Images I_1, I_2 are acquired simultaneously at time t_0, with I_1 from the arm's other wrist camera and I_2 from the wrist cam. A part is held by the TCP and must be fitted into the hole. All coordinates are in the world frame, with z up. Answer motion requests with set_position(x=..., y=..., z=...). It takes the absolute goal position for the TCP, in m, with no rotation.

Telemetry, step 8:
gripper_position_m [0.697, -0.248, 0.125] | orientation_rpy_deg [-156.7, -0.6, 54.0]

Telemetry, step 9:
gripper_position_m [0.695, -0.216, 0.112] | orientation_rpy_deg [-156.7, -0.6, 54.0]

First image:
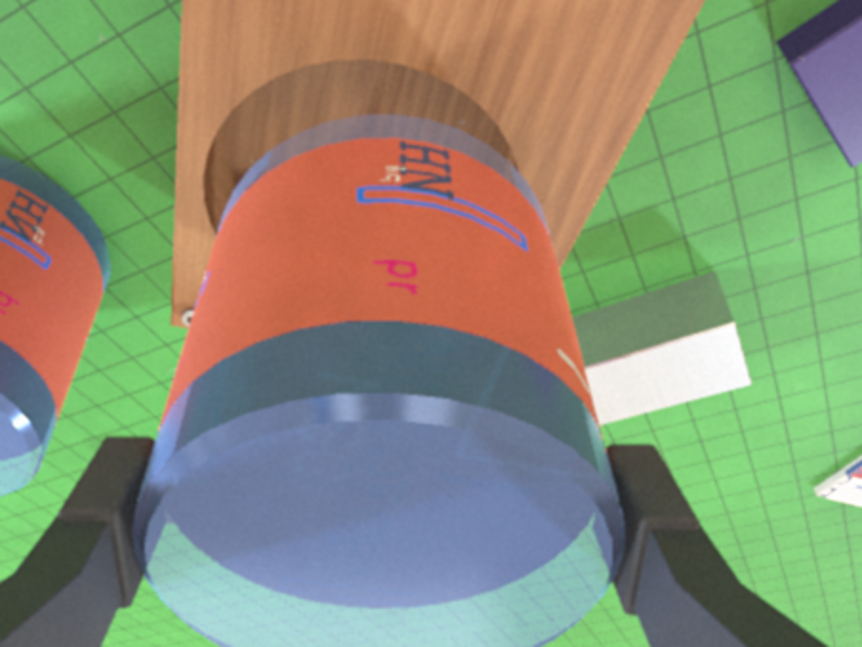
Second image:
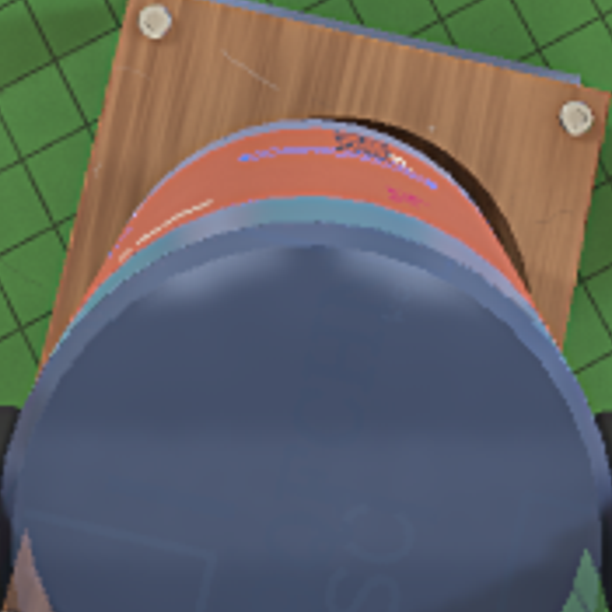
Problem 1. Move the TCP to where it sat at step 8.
set_position(x=0.697, y=-0.248, z=0.125)

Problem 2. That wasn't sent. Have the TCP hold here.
set_position(x=0.695, y=-0.216, z=0.112)
